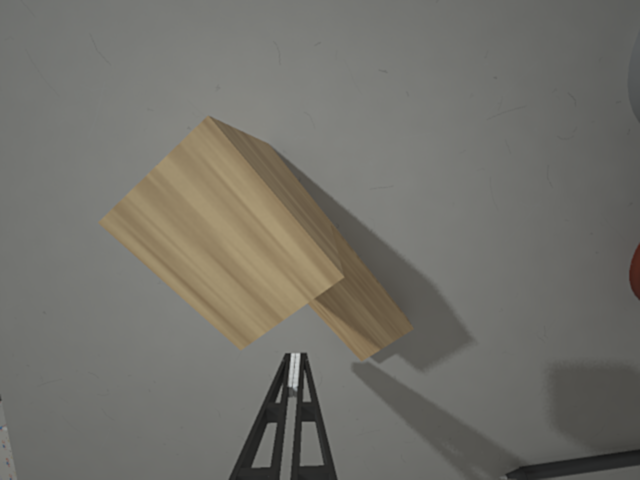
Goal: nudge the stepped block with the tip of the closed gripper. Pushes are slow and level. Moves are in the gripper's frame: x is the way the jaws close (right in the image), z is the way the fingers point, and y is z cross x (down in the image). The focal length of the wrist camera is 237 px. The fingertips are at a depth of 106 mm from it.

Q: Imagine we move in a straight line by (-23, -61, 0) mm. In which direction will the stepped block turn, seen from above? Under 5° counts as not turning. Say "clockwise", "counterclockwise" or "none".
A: clockwise

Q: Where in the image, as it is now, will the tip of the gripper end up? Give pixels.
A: (226, 225)

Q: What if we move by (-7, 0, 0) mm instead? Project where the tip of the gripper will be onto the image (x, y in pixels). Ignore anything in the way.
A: (280, 359)

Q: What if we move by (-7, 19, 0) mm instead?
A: (283, 390)
